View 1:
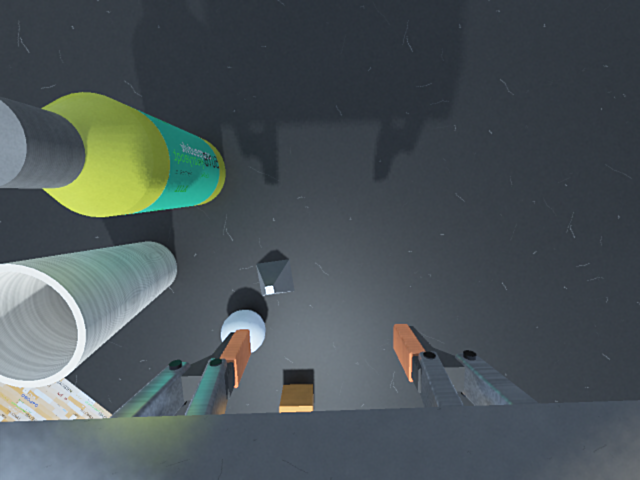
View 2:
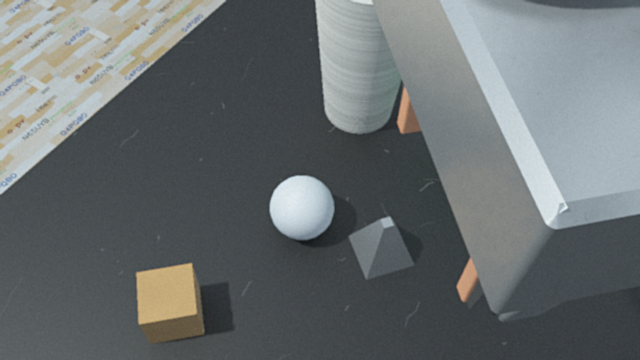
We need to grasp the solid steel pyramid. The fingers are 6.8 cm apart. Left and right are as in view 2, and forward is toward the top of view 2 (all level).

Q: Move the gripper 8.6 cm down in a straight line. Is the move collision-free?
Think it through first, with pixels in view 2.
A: Path of the gripper's tip: (442, 201) to (411, 293)
Height above the table: 11.1 cm to 2.5 cm
After 8.0 cm, a finger hits the solid steel pyramid at (390, 218).
Answer: No.
